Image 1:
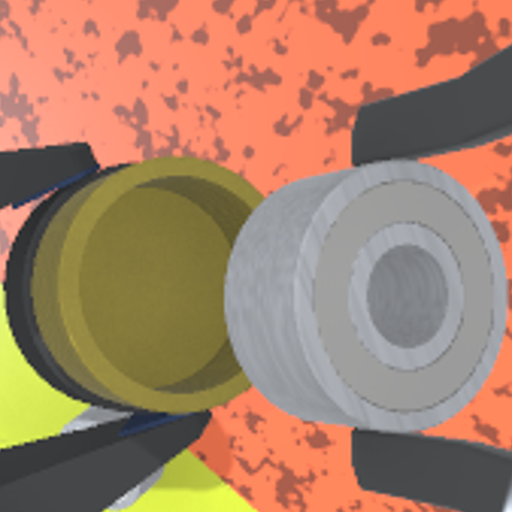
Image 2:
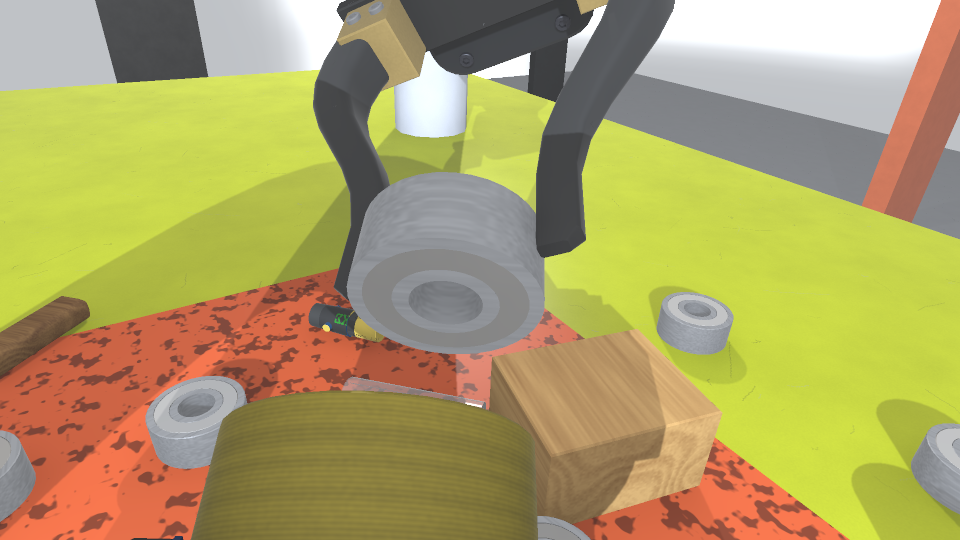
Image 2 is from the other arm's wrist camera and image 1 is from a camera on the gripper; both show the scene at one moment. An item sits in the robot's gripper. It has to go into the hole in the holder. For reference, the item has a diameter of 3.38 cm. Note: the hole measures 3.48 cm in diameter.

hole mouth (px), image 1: [182, 284]
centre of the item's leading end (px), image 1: [329, 299]
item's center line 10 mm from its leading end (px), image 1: [380, 297]
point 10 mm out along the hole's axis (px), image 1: [210, 282]
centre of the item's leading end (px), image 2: [445, 303]
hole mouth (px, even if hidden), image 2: [382, 442]
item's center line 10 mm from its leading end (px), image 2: [451, 258]
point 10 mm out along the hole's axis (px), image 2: [390, 372]
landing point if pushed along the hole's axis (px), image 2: [437, 458]
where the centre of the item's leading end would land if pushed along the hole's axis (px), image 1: [241, 303]
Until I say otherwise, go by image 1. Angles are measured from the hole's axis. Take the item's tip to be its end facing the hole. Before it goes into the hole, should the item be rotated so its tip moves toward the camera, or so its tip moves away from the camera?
It should be rotated so its tip moves away from the camera.
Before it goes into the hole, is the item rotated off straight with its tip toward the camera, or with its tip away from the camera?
It's rotated with its tip toward the camera.
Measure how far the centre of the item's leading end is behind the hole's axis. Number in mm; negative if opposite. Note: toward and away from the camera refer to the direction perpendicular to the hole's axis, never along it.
10.0
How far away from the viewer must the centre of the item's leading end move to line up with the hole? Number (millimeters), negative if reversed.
-10.0
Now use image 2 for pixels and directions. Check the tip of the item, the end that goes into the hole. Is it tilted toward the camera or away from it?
Toward the camera
